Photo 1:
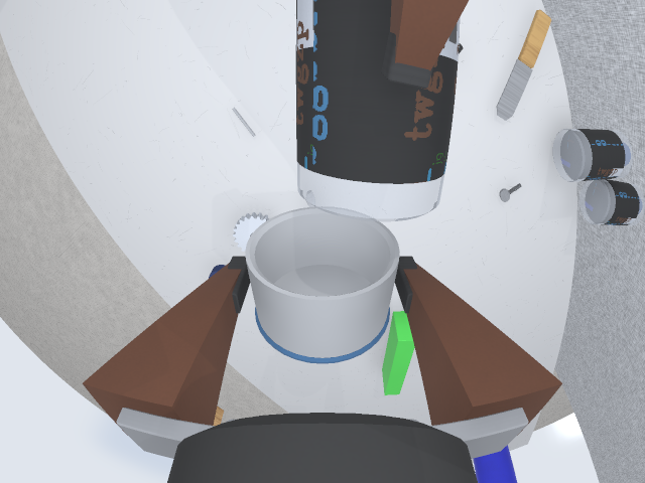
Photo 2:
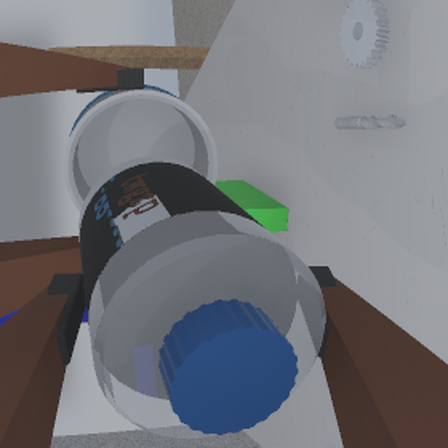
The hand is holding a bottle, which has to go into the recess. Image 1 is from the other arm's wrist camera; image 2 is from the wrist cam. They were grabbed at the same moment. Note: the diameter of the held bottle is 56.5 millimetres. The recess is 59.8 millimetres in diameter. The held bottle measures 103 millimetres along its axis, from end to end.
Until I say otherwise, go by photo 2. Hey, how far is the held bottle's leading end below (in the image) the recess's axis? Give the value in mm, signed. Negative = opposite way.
18.4
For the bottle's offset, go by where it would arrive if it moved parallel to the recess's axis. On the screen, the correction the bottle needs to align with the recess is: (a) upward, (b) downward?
(a) upward
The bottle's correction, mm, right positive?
-1.1 mm
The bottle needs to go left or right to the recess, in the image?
Left
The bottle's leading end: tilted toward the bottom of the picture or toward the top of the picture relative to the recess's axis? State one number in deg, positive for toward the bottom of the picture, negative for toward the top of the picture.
-1
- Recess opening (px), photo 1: [322, 243]
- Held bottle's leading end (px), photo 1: [369, 192]
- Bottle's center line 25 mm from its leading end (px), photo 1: [373, 129]
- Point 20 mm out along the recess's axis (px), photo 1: [322, 203]
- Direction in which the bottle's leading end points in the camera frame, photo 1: [-0.01, 0.86, 0.51]
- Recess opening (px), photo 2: [141, 167]
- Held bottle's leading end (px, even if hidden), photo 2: [150, 225]
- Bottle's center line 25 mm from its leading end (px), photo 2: [162, 248]
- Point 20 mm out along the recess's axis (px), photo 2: [145, 177]
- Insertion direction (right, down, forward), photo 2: [-0.16, -0.38, 0.91]
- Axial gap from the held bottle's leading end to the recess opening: 24.9 mm
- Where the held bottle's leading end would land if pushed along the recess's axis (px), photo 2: [145, 207]
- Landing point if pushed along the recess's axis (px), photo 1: [364, 242]
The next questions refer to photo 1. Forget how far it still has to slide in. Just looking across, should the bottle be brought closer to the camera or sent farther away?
closer
